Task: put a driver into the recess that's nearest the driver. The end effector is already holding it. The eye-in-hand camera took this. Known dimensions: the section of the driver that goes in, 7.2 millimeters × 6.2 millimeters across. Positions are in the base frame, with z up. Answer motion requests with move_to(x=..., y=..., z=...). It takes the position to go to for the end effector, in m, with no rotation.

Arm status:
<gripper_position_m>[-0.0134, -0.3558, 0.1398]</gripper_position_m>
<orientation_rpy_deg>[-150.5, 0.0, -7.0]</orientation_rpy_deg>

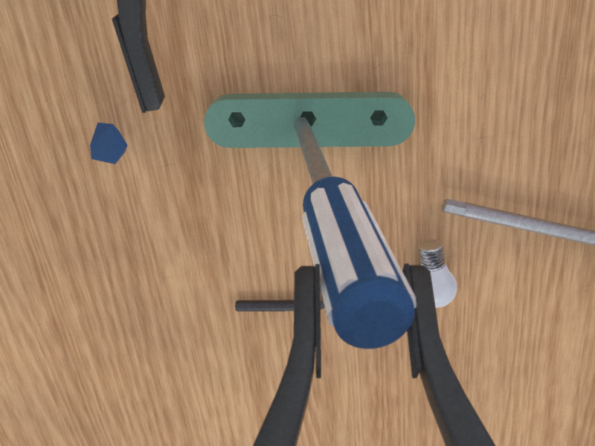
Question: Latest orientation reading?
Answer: [-150.5, 0.0, -7.0]
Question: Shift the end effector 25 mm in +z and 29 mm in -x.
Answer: move_to(x=-0.0424, y=-0.3558, z=0.1648)
